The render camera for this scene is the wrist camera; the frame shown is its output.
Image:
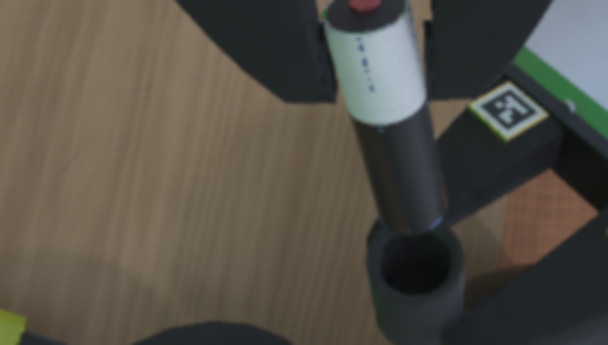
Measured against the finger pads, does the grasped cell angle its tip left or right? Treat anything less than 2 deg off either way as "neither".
right
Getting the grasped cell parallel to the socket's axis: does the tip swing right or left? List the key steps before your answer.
Tip at (412, 208)
50 mm back along its center line: (365, 7)
If it were straight, that would be at (399, 27)
The difference has a component of 32.4 px left
At about 6.44 px/mm, that's 32.4 / 6.44 = 5.0 mm
Its back end leans asin(5.0 / 50) = 6° that way, so its tip points right
=> left
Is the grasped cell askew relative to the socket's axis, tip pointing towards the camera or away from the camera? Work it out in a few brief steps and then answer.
Tip at (412, 208)
50 mm back along its center line: (365, 7)
If it were straight, that would be at (399, 27)
The difference has a component of 25.3 px away from the camera
At about 4.31 px/mm, that's 25.3 / 4.31 = 5.9 mm
Its back end leans asin(5.9 / 50) = 7° that way, so its tip points towards the camera
=> towards
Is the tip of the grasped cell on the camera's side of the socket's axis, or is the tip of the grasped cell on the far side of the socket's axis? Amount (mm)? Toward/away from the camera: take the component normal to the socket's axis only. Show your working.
Tip at (412, 208), socket at (414, 258)
Gap along the axis ≈ 23.7 mm
Pushed straight in, it lands at (417, 265)
Its miss has a component of 7.8 px towards the camera
Scale that way ≈ 3.9 px/mm
Offset = 7.8 / 3.9 = 2.0 mm
=> 2.0 mm to the camera's side
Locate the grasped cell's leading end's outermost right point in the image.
(447, 203)
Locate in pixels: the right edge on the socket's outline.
(451, 254)
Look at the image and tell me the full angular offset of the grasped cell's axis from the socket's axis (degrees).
9
